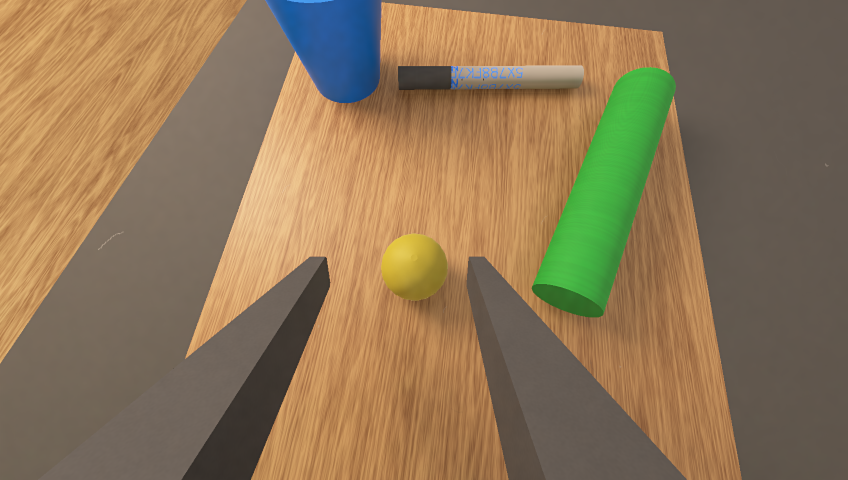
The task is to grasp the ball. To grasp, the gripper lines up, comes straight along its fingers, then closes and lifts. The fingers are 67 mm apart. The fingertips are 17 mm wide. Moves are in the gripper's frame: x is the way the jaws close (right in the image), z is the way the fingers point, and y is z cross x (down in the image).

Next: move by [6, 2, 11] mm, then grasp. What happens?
It slips out of the fingers as they lift.
